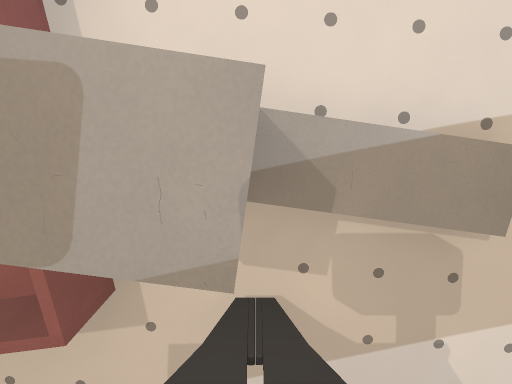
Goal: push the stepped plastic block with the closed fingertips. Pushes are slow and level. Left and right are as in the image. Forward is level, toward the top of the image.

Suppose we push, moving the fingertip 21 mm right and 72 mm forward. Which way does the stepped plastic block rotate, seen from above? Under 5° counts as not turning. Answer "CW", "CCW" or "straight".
CCW

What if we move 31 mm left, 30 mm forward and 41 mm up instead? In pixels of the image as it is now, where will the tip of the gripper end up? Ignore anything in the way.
[122, 282]

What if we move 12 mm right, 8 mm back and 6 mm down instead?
[282, 310]

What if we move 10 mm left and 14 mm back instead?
[229, 332]
